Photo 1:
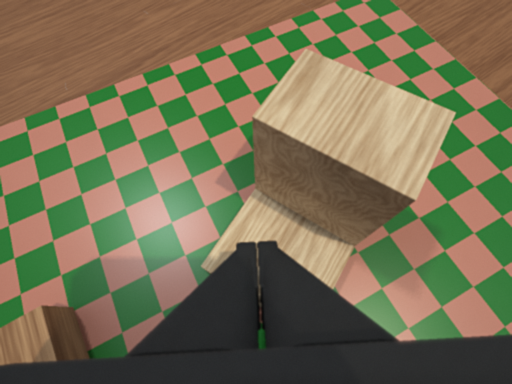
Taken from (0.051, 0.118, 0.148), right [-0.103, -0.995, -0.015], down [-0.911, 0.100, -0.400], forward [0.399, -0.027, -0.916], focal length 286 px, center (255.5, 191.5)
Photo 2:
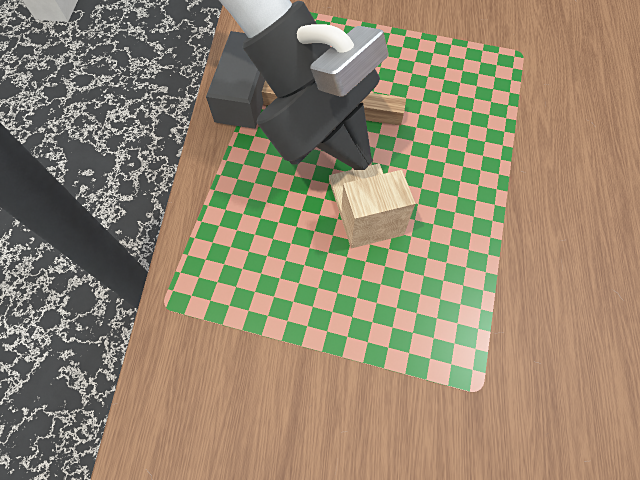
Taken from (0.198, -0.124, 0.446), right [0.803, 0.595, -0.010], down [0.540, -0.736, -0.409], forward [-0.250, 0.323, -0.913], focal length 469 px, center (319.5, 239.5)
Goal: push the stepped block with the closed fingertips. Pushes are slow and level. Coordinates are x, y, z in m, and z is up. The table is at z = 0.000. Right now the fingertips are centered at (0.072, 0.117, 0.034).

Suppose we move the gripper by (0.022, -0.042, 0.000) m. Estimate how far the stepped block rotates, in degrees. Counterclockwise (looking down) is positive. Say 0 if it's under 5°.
25

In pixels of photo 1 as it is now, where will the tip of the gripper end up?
(351, 198)
